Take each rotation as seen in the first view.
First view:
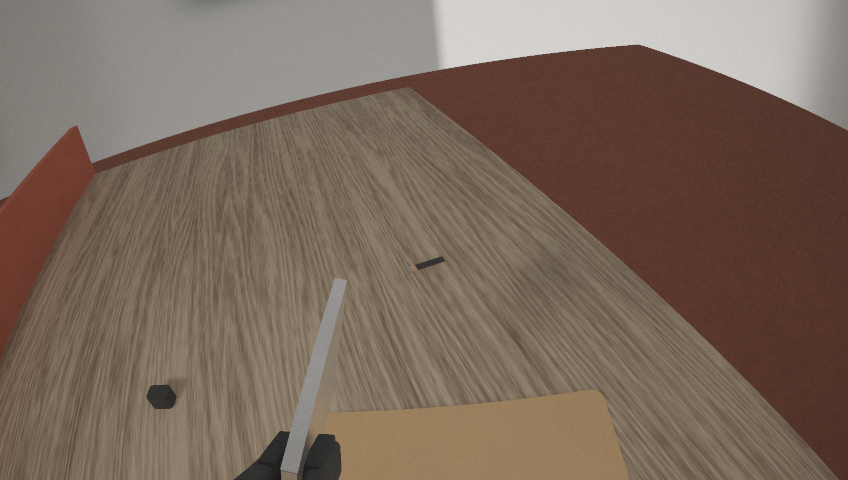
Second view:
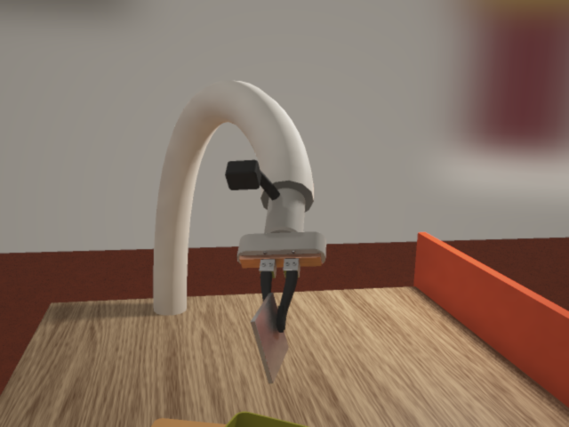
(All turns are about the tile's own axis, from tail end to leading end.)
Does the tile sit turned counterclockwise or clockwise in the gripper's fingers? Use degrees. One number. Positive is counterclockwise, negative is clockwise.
-11.4
